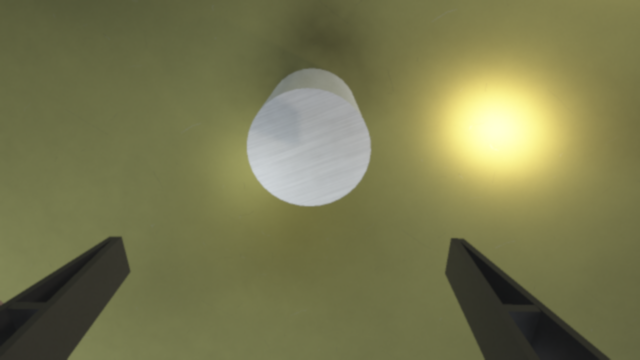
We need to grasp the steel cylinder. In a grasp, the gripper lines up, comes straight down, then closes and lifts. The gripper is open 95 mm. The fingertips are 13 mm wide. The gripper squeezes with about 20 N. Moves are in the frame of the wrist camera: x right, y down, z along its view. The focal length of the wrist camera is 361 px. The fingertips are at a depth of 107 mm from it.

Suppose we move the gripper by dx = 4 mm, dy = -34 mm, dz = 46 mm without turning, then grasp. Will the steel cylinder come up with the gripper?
No

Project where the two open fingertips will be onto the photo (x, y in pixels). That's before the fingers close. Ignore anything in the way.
(193, 152) and (417, 153)
